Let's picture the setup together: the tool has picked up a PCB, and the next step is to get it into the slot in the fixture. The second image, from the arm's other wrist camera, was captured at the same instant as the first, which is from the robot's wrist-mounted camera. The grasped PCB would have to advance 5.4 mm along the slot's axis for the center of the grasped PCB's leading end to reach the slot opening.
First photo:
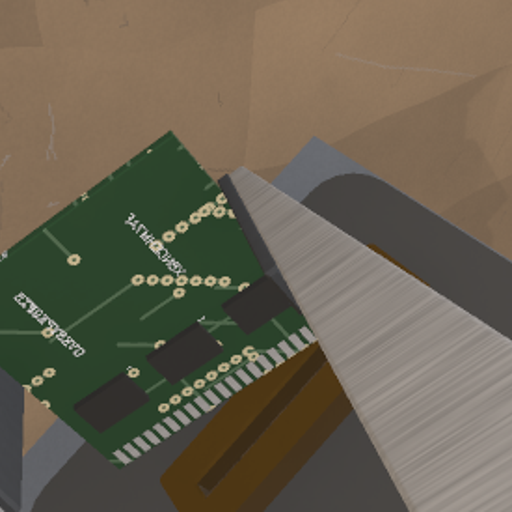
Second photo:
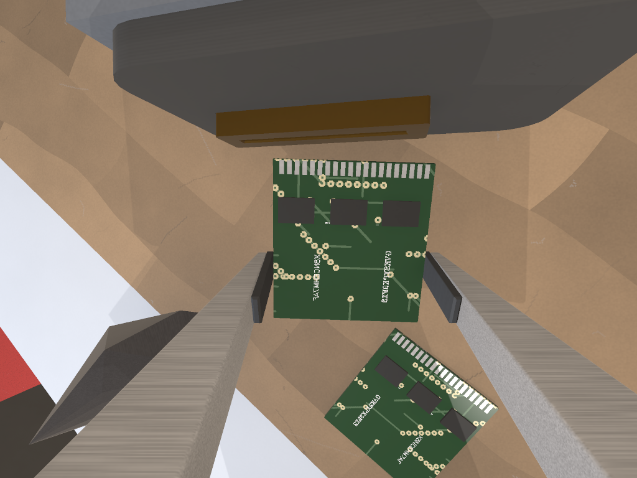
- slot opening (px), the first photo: x=291, y=386
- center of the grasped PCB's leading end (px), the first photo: x=224, y=396
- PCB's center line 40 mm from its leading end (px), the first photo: x=73, y=245
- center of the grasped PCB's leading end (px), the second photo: x=354, y=160
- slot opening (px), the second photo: x=319, y=137
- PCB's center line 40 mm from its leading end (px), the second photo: x=346, y=302
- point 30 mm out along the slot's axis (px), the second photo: x=318, y=254
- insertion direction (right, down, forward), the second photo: [0.01, -1.00, -0.04]
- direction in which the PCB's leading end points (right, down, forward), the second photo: [0.03, -0.97, -0.24]
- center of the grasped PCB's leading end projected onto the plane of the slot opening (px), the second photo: x=354, y=139
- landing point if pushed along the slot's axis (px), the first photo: x=240, y=408

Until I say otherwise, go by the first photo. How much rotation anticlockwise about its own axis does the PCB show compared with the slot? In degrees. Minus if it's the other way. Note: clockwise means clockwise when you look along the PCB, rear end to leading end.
-14.0

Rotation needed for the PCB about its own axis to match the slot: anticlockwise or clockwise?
anticlockwise

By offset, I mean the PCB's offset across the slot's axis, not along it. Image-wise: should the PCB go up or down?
Up

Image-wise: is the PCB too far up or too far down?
Too far down

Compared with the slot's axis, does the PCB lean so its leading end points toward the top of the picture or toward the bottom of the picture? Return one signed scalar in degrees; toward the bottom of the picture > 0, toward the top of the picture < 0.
11.0

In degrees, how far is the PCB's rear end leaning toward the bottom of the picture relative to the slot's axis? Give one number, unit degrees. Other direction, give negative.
-11.0
